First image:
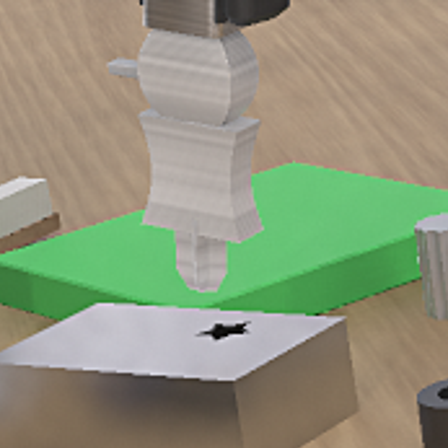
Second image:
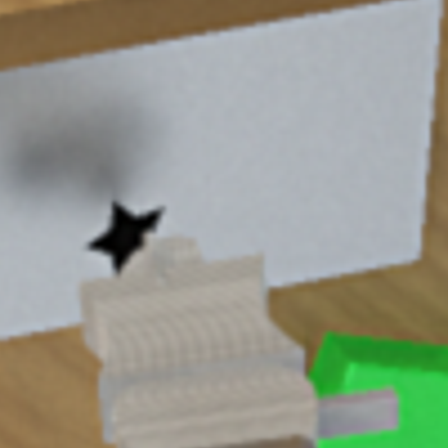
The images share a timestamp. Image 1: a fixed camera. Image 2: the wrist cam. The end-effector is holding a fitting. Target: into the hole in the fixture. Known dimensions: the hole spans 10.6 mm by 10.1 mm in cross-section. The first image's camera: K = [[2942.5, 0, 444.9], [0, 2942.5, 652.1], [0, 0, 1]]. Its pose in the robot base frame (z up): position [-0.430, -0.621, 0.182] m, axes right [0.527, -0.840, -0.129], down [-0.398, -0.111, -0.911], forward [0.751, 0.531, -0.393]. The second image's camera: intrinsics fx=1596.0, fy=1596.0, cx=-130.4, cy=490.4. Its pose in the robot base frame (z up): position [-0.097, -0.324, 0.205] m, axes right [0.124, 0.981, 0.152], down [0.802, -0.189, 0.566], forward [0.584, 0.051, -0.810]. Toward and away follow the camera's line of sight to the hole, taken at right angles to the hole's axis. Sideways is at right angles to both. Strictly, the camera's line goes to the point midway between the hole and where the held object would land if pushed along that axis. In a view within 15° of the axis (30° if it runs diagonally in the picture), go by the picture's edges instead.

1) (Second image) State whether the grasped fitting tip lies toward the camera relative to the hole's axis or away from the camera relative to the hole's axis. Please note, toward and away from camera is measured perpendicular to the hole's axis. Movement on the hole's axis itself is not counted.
Toward

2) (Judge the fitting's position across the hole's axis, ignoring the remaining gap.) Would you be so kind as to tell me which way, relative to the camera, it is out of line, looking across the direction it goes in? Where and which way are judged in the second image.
Toward the camera

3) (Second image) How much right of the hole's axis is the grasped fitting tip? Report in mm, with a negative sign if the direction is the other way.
2.3

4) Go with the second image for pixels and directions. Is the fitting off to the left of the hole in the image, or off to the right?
It's off to the right.

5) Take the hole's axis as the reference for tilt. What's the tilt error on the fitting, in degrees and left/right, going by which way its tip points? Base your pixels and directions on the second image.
8° right
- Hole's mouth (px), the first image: (225, 330)
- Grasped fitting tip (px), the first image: (204, 288)
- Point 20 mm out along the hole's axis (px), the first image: (208, 231)
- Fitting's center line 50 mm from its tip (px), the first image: (197, 33)
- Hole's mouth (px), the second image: (129, 238)
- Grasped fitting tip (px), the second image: (158, 249)
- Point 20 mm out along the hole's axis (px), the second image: (175, 310)
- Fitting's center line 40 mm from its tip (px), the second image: (211, 428)
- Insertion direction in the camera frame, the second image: [-0.15, -0.57, 0.81]
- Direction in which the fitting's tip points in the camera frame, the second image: [0.00, -0.60, 0.80]
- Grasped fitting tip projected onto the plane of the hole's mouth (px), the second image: (136, 217)
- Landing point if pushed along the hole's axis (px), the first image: (212, 335)

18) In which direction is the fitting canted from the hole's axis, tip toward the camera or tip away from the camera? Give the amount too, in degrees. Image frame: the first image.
Away, 5°

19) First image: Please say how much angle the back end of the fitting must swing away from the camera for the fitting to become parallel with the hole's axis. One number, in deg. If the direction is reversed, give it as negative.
5
